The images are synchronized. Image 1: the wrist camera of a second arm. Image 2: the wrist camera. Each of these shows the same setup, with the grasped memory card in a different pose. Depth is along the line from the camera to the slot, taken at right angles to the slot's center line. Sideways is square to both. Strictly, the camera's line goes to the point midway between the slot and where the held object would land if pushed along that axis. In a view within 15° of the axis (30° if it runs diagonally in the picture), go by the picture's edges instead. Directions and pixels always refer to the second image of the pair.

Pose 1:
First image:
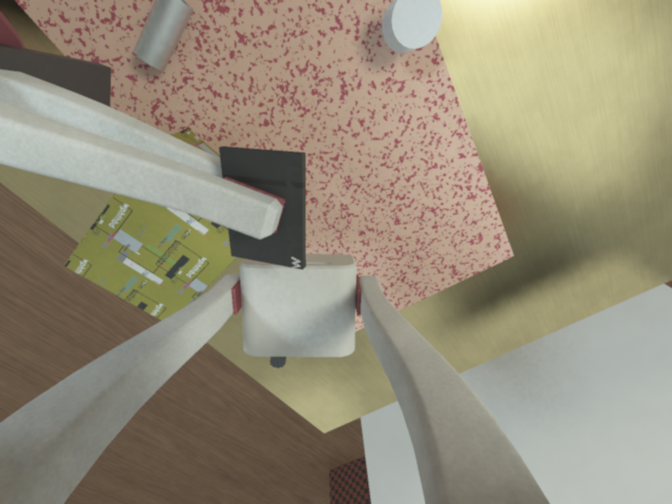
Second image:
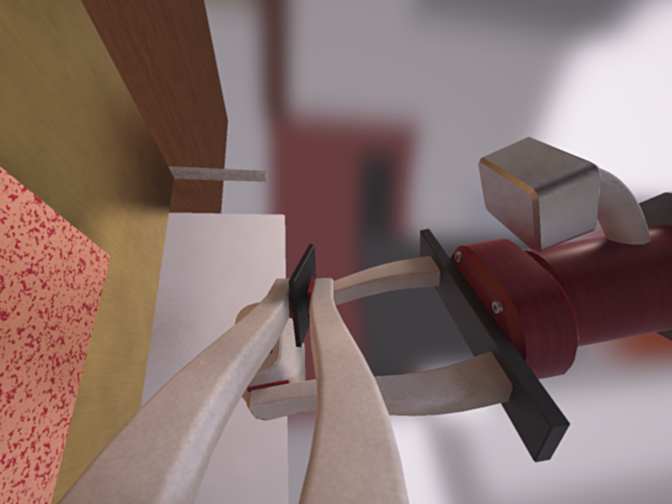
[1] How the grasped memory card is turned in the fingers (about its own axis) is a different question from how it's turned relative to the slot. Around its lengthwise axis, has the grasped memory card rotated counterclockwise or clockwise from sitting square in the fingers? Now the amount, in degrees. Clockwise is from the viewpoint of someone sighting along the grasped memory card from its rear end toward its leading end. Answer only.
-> clockwise, 12°
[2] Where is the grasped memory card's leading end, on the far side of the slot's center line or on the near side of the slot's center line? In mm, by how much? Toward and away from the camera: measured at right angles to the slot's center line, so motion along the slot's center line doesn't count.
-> near side, 12.2 mm
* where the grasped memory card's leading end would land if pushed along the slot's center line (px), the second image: [310, 331]

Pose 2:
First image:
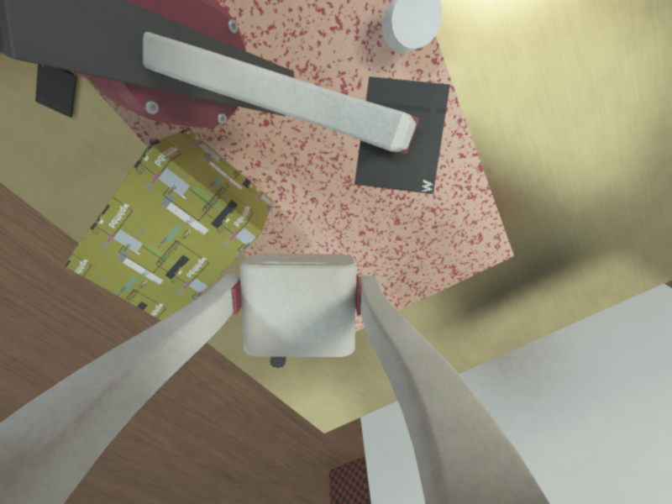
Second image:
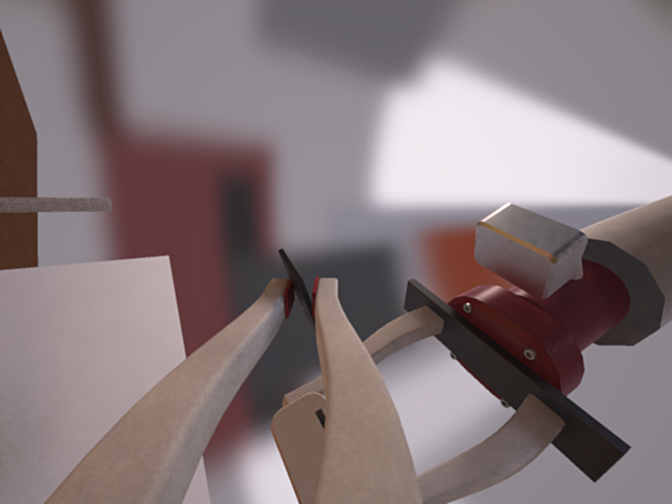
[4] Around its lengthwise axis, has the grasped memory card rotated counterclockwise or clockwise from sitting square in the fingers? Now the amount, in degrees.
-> counterclockwise, 25°
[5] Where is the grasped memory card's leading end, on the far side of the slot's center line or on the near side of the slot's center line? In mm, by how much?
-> far side, 33.6 mm
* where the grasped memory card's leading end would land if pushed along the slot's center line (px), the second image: [321, 361]
